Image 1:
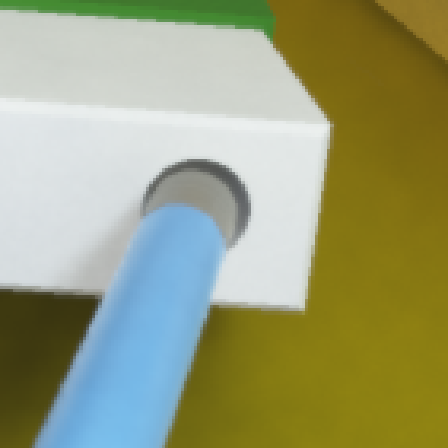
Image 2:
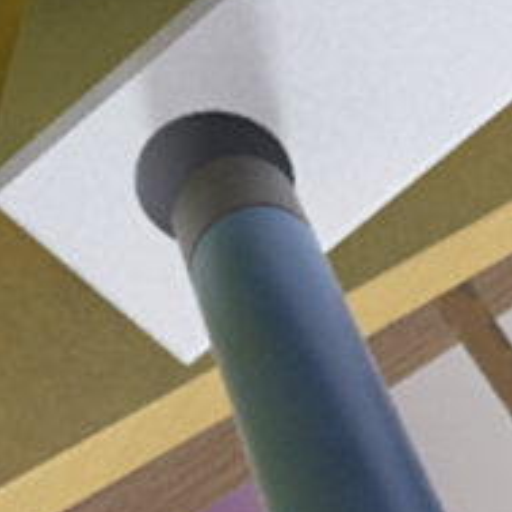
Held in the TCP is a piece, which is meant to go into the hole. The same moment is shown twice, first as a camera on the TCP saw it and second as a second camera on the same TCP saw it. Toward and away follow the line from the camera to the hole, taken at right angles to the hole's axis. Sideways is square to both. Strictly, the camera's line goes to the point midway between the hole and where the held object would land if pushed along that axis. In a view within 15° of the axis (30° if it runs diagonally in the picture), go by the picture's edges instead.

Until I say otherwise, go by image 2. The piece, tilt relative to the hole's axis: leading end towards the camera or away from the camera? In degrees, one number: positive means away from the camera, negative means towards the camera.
13
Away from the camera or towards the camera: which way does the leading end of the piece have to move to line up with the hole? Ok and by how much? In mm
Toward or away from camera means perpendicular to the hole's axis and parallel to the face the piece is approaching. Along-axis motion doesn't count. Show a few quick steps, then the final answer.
Image 2: leading end at (234, 212), hole at (214, 181)
Image 1: leading end at (194, 209), hole at (195, 210)
Let g be the gap along the axis, d the offset away from image 2's camera, and s the offset to the right in image 2
s ≈ 2.0 mm
In image 2 it looks 2.4 mm out along the axis: 0.5 g + 0.86 d - 0.01 s = 2.4
In image 1 it looks -0.1 mm across the axis (right is positive): 0.98 d - 0.19 s = -0.1
Solving: g = 4.3 mm, d = 0.3 mm
Answer: 0.3 mm towards
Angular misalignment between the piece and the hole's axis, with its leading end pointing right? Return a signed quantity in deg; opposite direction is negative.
-9
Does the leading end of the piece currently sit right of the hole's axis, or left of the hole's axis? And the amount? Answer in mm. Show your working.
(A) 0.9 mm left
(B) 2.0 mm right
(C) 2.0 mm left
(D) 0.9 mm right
Leading end at (234, 212), hole at (214, 181)
Gap along the axis ≈ 4.4 mm
Pushed straight in, it lands at (237, 186)
Its miss has a component of 23.3 px right
Scale that way ≈ 11.81 px/mm
Offset = 23.3 / 11.81 = 2.0 mm
Answer: B
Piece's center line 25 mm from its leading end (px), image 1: (165, 282)
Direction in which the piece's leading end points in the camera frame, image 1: [0.26, -0.25, 0.93]
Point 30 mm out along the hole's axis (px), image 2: (191, 381)
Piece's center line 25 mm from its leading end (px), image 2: (277, 320)
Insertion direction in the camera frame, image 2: [-0.08, -0.45, 0.89]
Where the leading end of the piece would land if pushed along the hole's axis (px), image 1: (189, 197)
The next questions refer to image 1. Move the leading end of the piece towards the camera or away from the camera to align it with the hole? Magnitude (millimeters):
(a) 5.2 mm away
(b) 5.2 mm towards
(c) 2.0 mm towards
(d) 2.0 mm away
d
